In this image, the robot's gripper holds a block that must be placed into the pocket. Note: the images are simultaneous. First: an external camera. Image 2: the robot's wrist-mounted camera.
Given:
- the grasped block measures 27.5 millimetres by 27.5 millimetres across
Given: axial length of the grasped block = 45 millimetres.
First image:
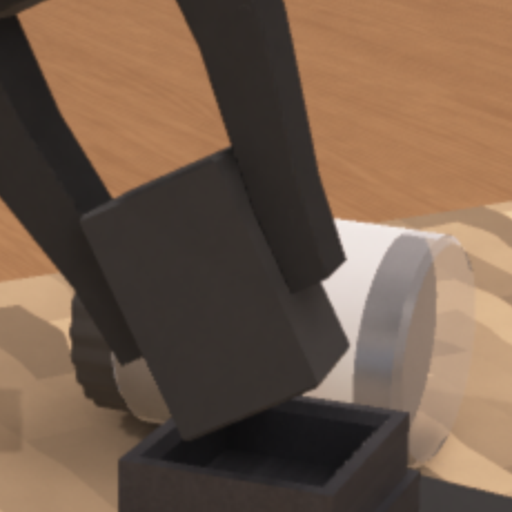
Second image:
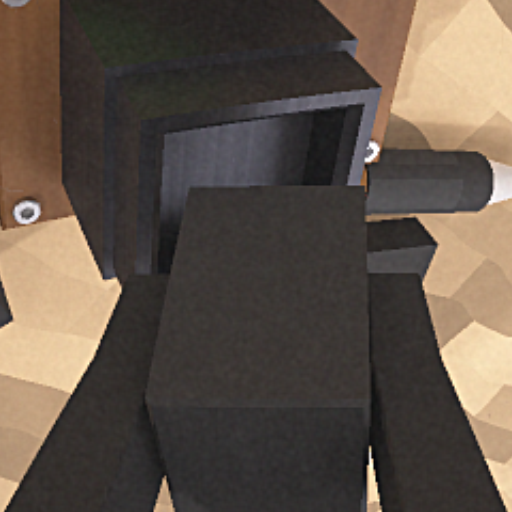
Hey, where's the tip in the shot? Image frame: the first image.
(271, 394)
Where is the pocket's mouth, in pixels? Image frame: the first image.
(269, 435)
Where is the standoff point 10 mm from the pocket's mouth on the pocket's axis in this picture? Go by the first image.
(270, 385)
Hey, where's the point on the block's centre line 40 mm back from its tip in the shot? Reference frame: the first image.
(179, 199)
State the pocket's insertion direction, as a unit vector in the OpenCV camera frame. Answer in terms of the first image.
[-0.05, 0.96, 0.26]
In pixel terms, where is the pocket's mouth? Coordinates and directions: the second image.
(253, 205)
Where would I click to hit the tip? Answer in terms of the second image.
(281, 250)
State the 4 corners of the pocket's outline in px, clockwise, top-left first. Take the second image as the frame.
(168, 141), (352, 114), (322, 257), (160, 293)
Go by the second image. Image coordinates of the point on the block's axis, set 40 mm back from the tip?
(265, 441)
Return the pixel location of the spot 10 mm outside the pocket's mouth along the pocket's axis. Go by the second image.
(277, 241)
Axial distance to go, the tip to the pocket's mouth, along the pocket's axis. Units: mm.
9 mm
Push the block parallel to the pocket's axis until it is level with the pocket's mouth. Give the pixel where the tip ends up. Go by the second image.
(258, 216)
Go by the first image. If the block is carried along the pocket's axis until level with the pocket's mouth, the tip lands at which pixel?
(270, 441)
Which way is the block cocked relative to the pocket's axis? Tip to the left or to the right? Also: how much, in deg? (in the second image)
Right, 23°
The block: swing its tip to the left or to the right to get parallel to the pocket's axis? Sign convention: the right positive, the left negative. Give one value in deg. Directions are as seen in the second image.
-23
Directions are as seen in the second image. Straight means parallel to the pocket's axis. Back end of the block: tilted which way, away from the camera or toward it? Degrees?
Toward the camera, 16°
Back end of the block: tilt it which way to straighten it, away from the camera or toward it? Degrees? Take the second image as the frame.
Away from the camera, 16°
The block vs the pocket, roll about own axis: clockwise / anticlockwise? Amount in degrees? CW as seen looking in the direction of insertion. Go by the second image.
Anticlockwise, 10°
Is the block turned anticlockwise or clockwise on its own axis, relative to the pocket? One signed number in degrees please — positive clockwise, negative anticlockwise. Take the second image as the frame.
-10
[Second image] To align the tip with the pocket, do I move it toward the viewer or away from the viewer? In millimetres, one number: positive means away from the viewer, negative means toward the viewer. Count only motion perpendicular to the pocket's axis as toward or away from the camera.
-3
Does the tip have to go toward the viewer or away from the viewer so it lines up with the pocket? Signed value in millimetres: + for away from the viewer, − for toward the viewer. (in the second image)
-3
